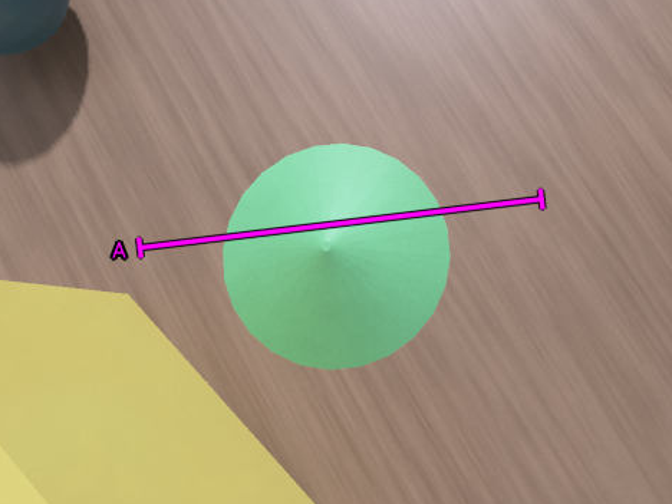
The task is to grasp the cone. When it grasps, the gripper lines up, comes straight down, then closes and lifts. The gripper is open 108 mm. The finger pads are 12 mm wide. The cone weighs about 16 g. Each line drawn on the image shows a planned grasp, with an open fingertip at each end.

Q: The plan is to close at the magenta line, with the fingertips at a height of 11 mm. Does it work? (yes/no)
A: no
